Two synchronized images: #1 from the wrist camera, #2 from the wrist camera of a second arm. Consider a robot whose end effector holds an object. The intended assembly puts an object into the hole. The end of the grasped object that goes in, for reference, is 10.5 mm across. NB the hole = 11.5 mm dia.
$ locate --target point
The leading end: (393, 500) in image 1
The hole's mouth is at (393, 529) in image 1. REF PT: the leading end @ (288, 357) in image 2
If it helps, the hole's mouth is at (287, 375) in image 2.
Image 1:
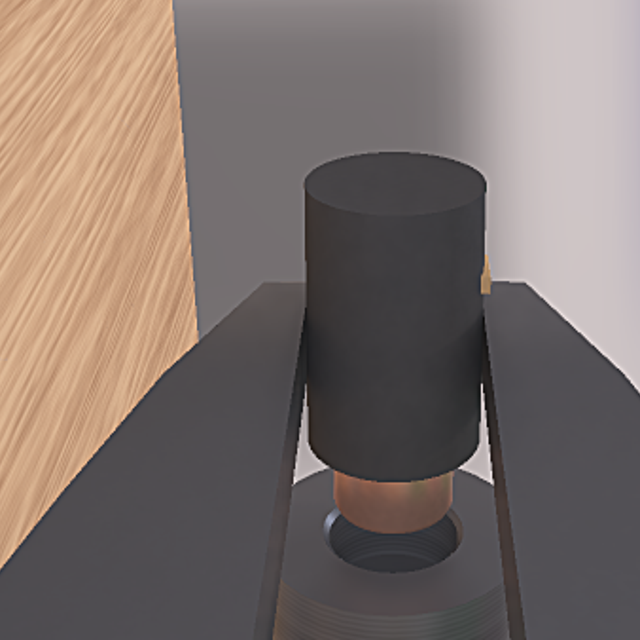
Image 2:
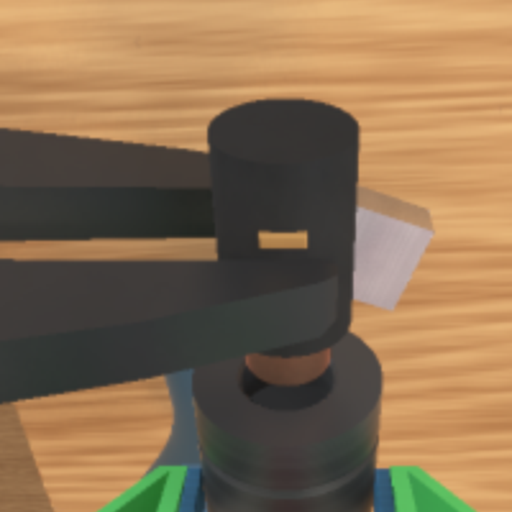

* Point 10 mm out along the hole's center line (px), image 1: (393, 429)
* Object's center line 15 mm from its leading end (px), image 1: (394, 346)
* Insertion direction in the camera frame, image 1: [-0.01, 0.96, 0.27]
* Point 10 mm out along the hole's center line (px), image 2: (286, 311)
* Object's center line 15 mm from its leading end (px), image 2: (286, 254)
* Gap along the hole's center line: 3 mm
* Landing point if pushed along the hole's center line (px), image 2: (288, 375)
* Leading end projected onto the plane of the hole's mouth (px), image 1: (393, 528)
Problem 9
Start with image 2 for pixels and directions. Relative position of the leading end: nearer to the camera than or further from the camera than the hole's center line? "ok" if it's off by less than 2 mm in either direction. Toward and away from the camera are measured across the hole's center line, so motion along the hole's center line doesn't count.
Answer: ok
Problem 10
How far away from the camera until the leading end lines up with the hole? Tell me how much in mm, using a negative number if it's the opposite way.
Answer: 0
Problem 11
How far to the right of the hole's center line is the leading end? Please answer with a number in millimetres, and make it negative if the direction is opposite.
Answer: 0
